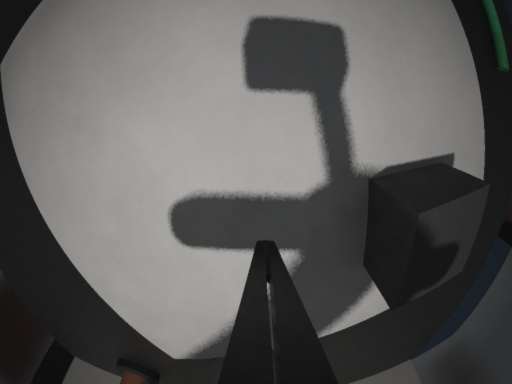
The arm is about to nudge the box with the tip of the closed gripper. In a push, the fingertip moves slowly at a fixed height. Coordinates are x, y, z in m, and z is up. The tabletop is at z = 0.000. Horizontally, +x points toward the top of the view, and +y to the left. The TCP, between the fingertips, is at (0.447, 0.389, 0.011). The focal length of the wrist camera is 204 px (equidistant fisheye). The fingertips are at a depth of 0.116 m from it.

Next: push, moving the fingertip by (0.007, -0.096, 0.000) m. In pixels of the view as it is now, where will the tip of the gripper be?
(402, 225)

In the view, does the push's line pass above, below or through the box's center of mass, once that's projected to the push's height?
Through it

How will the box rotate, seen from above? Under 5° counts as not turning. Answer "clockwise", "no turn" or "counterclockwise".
no turn
